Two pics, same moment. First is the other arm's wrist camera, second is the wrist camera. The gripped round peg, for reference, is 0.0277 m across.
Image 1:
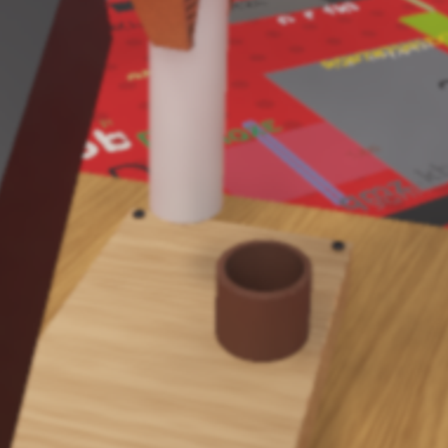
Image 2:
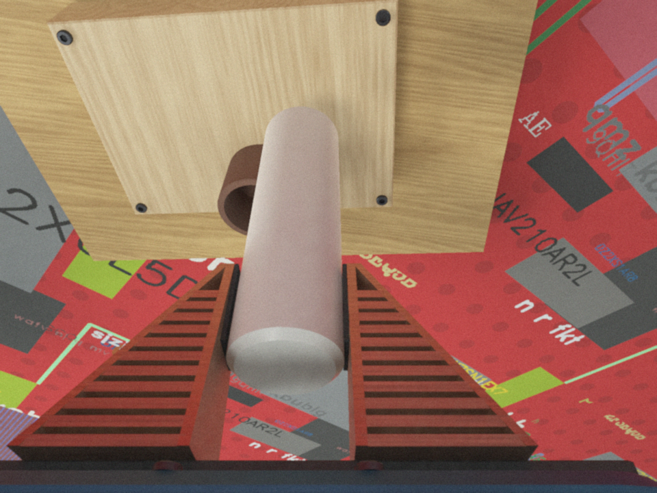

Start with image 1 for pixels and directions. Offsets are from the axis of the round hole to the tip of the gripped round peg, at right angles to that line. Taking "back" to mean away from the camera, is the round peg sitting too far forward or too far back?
too far back
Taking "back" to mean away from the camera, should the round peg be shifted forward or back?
forward
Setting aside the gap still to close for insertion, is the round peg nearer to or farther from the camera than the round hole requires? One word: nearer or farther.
farther
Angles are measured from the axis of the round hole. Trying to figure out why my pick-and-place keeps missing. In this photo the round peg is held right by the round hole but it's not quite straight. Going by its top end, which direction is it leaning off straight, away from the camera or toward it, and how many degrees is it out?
Away from the camera, 2°
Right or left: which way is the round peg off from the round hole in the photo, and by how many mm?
Left, 28.8 mm
